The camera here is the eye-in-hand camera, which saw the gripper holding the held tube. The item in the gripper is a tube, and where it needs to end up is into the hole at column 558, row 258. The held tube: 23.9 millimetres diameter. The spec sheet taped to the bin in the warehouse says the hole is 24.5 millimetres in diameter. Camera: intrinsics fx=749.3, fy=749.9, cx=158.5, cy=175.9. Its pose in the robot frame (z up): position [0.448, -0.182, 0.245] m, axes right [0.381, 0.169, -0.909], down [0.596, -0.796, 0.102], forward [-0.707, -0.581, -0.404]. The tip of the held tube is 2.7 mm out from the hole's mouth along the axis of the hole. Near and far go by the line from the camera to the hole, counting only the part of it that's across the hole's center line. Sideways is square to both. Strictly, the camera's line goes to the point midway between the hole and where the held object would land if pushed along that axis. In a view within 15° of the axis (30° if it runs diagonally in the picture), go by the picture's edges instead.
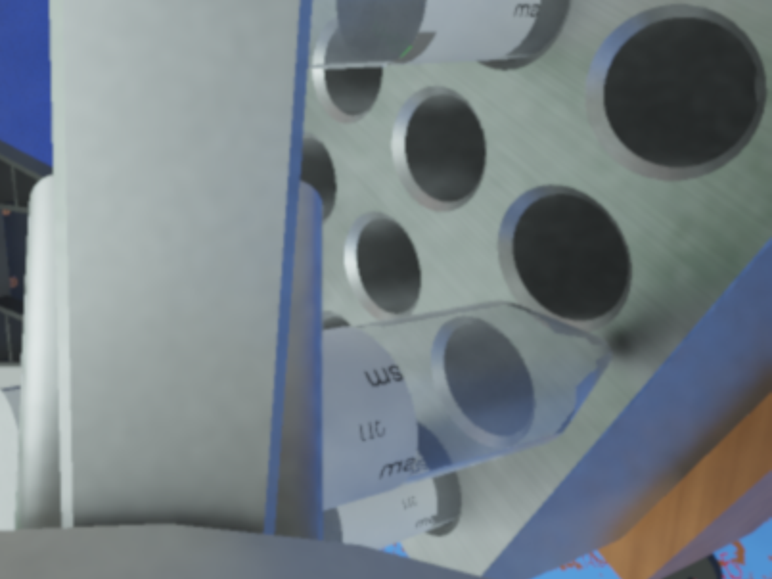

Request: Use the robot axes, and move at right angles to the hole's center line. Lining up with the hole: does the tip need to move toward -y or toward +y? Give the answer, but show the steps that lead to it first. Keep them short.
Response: Move toward the bottom of the picture ≈ -17.6 mm, along [0.85, -0.53, 0.00]
Move away from the viewer ≈ 2.3 mm, along [-0.53, -0.85, 0.00]
y: -17.6 × -0.53 + 2.3 × -0.85 = 7.4 mm
So: +y
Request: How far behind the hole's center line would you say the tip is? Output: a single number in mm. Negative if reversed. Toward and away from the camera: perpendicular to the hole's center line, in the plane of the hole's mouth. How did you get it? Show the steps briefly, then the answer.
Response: Tip at [596, 351], hole at [558, 258]
Gap along the axis ≈ 2.7 mm
Pushed straight in, it lands at [606, 348]
Its miss has a component of 10.7 px toward the viewer
Scale that way ≈ 4.63 px/mm
Offset = 10.7 / 4.63 = 2.3 mm
So: -2.3
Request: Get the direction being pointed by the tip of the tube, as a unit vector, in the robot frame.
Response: [0.02, -0.04, -1.00]
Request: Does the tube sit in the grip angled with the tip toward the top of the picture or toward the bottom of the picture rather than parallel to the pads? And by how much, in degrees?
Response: down, 2°
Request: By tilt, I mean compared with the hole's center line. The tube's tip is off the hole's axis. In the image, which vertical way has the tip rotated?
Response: Down
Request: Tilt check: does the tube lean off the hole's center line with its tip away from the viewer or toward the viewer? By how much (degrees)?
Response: away, 1°
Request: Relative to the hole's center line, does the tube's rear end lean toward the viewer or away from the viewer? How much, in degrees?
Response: toward, 1°
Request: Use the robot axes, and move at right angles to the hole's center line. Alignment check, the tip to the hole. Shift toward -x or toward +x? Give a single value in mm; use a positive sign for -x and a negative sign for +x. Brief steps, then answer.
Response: Move toward the bottom of the picture ≈ -17.6 mm, along [0.85, -0.53, 0.00]
Move away from the viewer ≈ 2.3 mm, along [-0.53, -0.85, 0.00]
x: -17.6 × 0.85 + 2.3 × -0.53 = -16.2 mm
So: 16.2
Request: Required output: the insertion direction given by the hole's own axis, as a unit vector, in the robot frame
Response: [0.00, 0.00, -1.00]
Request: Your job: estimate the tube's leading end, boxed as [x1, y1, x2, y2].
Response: [580, 334, 612, 368]
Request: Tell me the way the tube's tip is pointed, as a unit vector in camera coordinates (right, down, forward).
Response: [0.91, -0.06, 0.41]
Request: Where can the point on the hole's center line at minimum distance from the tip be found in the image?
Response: [548, 260]
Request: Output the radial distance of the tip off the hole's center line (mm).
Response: 17.8 mm
